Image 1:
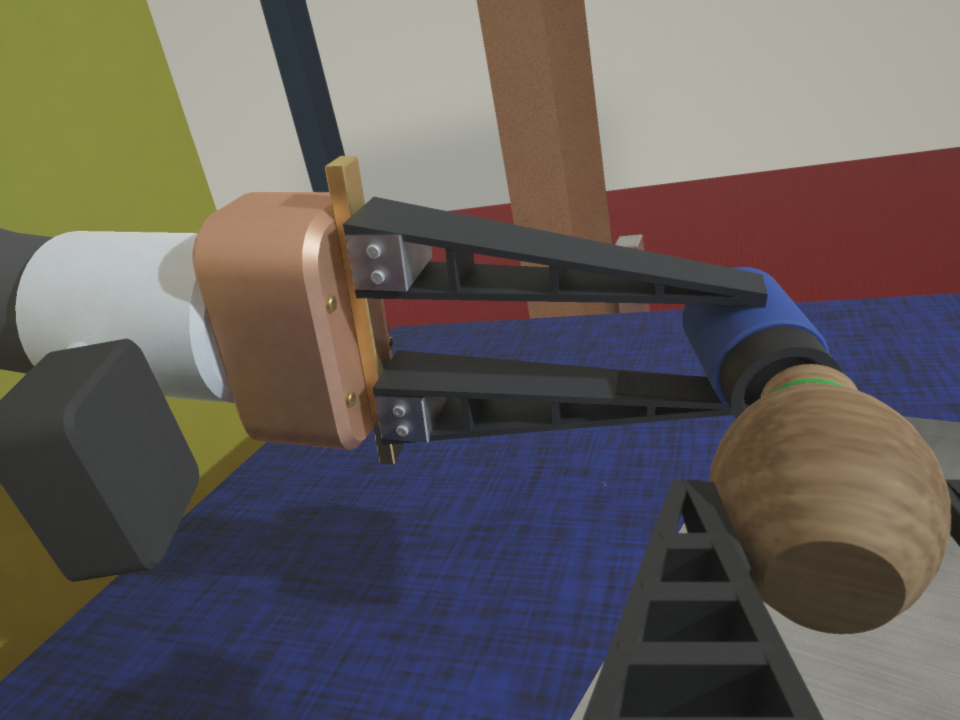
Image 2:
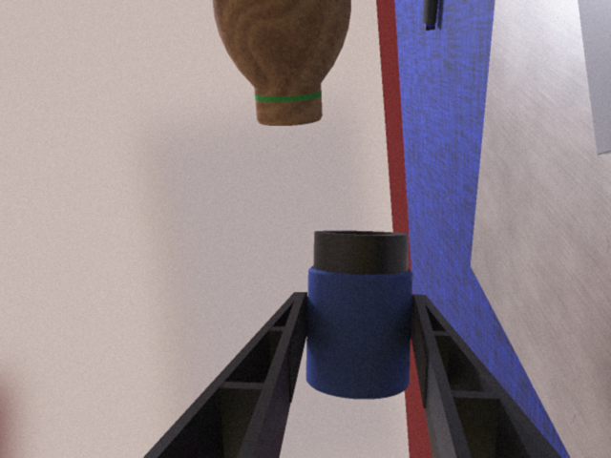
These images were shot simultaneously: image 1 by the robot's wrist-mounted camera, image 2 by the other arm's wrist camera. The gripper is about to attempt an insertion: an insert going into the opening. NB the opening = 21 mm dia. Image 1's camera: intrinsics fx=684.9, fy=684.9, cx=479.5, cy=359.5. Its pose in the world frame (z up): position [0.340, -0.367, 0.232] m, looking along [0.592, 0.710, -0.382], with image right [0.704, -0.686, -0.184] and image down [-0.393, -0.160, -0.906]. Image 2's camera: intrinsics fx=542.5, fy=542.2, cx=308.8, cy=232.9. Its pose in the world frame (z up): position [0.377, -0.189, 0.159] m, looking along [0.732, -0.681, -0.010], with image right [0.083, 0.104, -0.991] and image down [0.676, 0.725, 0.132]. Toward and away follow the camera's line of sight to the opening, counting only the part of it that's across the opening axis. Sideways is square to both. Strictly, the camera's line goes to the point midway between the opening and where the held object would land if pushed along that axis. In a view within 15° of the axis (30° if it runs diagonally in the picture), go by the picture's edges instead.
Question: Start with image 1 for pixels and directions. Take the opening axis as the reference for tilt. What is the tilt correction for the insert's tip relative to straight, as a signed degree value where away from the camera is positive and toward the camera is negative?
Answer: -13°

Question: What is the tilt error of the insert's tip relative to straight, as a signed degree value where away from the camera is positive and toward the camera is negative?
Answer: +13°

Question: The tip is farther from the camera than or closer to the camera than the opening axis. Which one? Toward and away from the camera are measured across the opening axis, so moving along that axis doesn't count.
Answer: Closer

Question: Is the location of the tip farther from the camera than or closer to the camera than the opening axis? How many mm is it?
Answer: 23.1 mm closer

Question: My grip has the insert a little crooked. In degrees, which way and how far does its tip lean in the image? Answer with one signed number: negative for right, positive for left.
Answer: -14°

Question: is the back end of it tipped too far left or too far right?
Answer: left

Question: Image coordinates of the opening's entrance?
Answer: (786, 393)

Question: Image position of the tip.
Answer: (808, 401)

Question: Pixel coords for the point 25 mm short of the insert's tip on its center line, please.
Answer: (818, 478)

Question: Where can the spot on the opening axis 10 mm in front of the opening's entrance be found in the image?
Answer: (802, 417)

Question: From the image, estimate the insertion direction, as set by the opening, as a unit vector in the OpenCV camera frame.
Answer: [0.00, -0.53, 0.85]

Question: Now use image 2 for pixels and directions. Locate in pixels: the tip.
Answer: (289, 120)

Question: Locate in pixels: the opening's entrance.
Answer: (361, 232)

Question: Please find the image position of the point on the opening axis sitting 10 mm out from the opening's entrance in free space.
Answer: (362, 199)

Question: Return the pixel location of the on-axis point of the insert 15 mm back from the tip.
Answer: (286, 64)

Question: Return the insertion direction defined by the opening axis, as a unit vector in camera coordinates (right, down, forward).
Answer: [-0.02, 1.00, 0.05]

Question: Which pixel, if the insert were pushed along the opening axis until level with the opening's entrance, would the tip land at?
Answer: (287, 232)

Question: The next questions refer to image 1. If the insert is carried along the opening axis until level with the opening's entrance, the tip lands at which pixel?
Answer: (755, 326)

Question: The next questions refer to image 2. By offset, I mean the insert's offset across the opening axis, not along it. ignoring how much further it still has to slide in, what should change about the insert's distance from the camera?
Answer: make it farther
